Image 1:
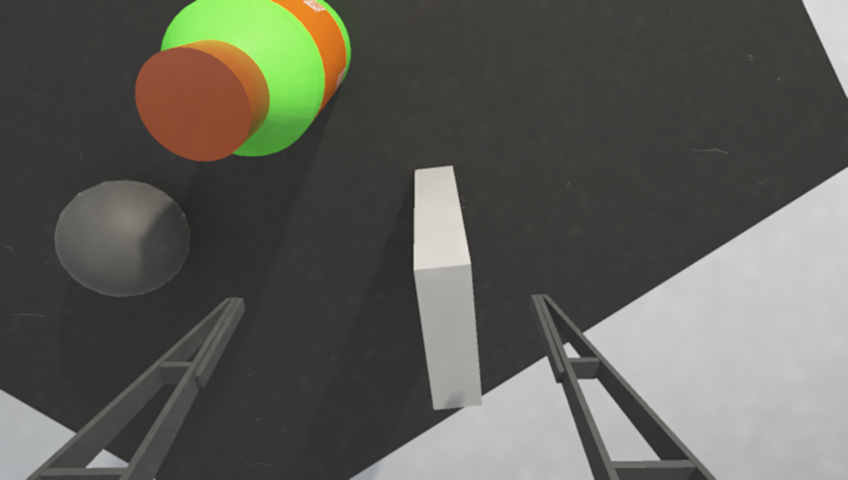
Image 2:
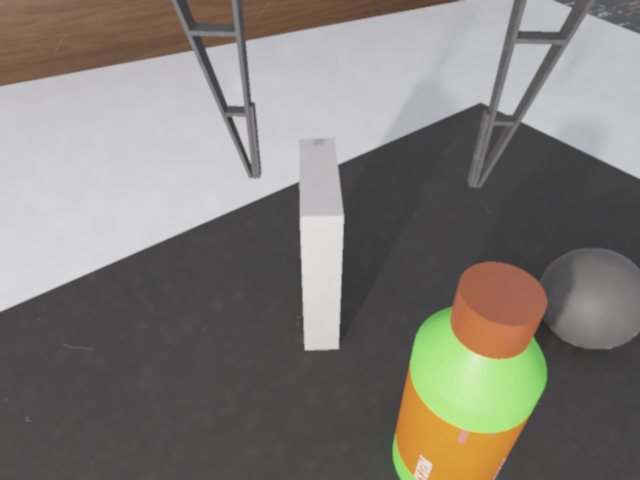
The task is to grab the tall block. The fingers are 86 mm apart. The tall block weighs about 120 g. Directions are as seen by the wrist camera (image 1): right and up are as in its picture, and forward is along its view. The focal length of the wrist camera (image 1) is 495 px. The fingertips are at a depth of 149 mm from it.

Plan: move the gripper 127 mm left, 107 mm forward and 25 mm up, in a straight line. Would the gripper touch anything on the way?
Yes.
